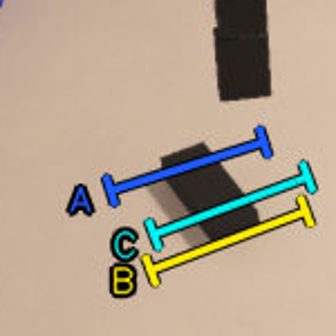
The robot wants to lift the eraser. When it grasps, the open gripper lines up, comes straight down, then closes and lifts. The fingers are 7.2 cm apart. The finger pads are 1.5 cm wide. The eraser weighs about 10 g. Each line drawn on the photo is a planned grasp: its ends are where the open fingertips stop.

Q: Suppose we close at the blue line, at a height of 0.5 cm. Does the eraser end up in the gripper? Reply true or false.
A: true
